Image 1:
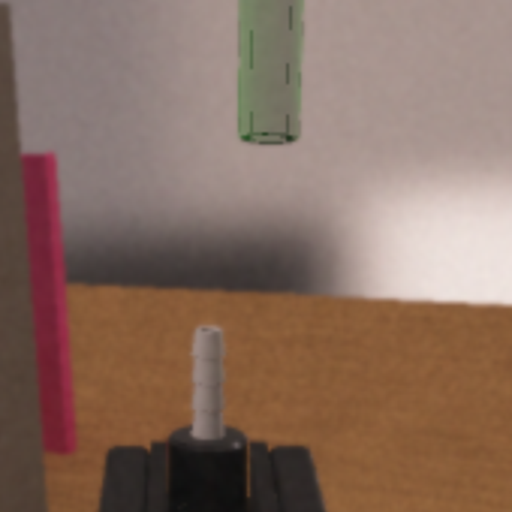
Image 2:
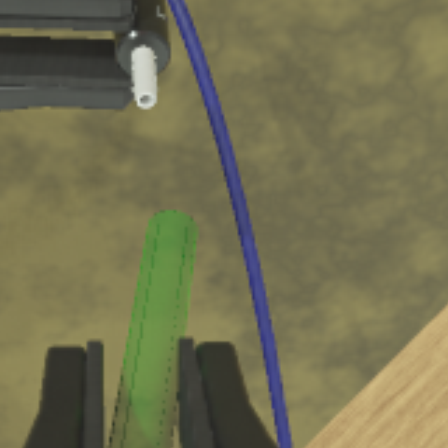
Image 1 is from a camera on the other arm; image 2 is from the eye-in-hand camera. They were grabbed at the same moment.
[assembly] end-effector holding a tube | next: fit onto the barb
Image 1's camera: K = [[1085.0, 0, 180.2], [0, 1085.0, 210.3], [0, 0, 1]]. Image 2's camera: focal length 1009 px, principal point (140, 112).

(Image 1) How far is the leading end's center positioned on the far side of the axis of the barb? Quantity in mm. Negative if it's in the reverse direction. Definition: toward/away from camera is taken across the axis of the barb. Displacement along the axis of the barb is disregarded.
4
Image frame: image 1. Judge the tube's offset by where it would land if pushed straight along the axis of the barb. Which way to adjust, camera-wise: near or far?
Near.
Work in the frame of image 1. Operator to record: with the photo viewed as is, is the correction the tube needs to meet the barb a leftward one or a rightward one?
Leftward
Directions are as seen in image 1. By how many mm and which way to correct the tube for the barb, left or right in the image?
8 mm left
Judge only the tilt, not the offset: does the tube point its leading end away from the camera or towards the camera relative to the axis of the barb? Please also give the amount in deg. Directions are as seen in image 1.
Away, 9°
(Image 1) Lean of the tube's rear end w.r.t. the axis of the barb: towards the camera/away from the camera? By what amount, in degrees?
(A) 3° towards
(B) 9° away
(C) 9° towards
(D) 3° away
C
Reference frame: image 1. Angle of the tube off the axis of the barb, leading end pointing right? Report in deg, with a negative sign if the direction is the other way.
-1
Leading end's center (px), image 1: (268, 138)
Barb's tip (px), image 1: (208, 329)
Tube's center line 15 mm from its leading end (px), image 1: (271, 25)
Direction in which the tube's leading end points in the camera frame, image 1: [0.00, 0.97, 0.26]
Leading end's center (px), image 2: (172, 227)
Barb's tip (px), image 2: (146, 100)
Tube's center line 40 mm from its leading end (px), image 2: (142, 432)
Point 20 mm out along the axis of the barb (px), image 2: (151, 170)
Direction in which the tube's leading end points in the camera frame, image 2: [0.13, -0.59, 0.80]
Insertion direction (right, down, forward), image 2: [-0.04, -0.59, 0.81]
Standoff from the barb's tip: 25 mm
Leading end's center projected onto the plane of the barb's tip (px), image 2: (164, 134)
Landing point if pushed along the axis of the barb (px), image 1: (267, 324)
